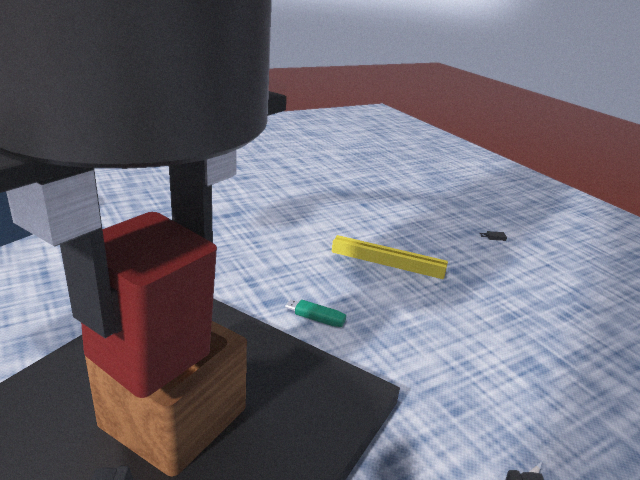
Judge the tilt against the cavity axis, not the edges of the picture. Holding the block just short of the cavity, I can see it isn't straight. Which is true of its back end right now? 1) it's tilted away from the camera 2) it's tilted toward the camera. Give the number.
2
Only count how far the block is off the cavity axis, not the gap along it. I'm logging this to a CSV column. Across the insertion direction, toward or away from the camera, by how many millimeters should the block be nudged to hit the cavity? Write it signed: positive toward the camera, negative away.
-14.0
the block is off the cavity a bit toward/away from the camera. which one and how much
toward, 14.0 mm
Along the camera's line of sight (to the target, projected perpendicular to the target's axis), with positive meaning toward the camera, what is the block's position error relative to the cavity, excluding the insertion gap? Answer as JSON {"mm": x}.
{"mm": 14.0}
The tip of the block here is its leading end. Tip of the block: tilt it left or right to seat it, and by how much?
Right by 4°
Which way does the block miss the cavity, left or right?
left
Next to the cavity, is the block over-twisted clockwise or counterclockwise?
clockwise
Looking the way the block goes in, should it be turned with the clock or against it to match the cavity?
Against it
